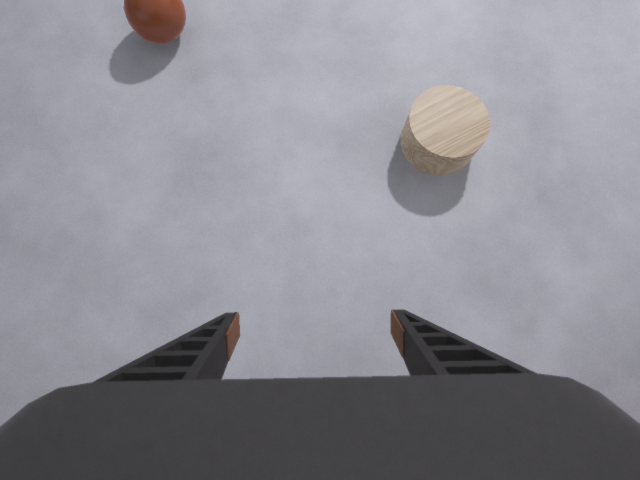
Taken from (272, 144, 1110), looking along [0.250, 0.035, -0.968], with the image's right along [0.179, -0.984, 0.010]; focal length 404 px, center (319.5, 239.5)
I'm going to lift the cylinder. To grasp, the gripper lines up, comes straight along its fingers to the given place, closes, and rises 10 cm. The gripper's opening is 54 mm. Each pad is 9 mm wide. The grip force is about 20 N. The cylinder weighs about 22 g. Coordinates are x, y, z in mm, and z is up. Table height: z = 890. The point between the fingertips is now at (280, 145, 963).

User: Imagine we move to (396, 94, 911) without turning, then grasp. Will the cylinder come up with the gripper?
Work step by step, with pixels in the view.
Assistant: Open fingertips: (396, 134) and (494, 133)
Their height above the table: 21 mm
Way in: clear.
The fingers overlap it by 6 mm from their tips.
Width at the pads: 43 mm
Once gripped, the pads press on it about 5° from head-on.
Weight: about 22 g
Center of mass: (443, 131)
The pads can hold that.
Answer: Yes

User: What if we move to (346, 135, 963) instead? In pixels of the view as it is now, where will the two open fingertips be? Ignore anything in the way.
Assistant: (303, 162) and (438, 160)

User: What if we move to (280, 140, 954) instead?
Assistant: (257, 327) and (399, 324)
